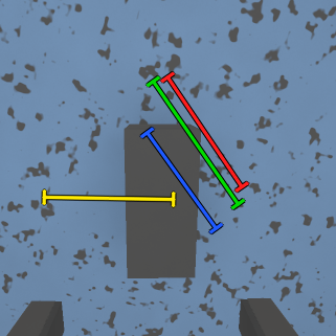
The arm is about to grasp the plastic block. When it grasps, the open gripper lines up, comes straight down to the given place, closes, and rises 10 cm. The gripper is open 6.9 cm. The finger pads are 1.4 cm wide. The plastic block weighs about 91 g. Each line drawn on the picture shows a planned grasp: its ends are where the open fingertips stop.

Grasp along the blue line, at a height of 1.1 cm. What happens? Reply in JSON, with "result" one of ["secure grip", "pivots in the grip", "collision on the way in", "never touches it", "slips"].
{"result": "collision on the way in"}
